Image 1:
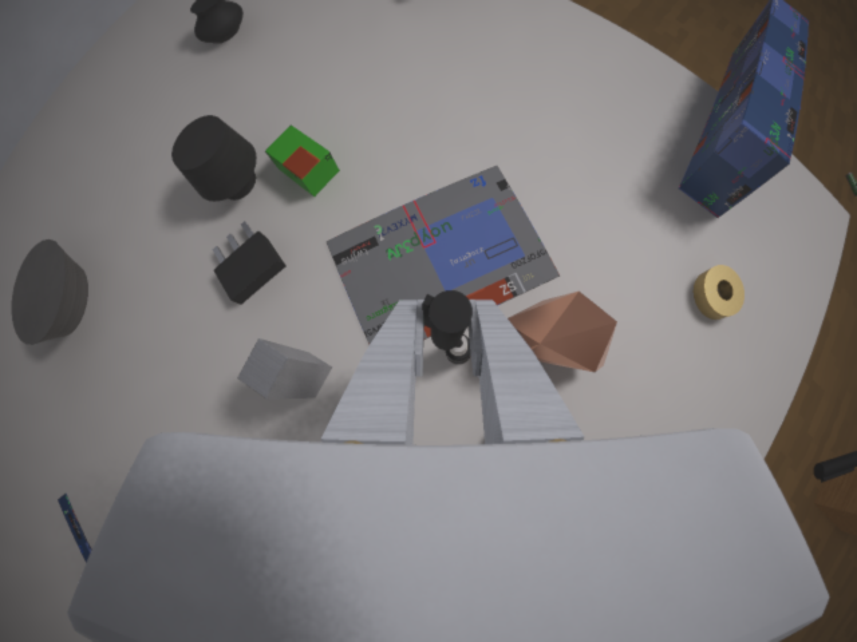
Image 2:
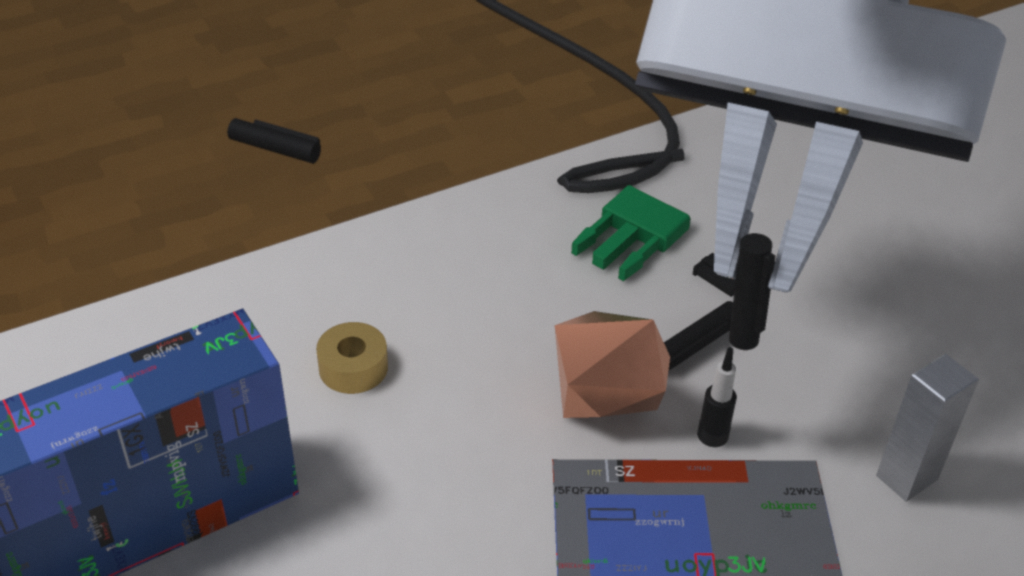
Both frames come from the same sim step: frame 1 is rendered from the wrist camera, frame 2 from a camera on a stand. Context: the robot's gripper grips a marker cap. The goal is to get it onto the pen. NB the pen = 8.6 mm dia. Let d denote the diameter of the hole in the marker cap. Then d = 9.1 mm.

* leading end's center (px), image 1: (446, 335)
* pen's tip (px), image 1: (458, 339)
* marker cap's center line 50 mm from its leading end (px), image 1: (451, 311)
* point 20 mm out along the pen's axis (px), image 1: (457, 333)
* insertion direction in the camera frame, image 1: [0.06, 0.16, 0.99]
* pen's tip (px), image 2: (730, 349)
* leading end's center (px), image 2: (743, 340)
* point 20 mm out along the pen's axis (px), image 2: (737, 314)
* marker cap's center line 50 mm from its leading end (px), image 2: (756, 244)
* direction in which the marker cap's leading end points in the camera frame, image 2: [0.03, 0.74, 0.68]
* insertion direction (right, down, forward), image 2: [-0.02, 0.72, 0.70]
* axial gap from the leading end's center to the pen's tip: 8.3 mm
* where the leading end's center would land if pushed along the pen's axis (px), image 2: (740, 354)
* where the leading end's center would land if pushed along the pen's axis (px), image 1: (446, 337)

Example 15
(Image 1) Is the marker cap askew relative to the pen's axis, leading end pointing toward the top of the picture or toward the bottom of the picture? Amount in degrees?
0°

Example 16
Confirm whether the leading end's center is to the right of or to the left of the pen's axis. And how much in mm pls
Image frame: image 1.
left, 4.7 mm

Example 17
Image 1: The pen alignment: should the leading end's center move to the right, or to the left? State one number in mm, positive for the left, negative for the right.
-4.7

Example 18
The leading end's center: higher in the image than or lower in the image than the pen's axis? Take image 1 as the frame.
higher

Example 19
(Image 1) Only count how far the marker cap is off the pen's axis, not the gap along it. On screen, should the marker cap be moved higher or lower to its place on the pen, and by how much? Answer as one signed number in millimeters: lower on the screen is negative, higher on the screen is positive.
-0.9 mm

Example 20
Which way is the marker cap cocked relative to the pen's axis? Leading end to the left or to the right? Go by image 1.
left
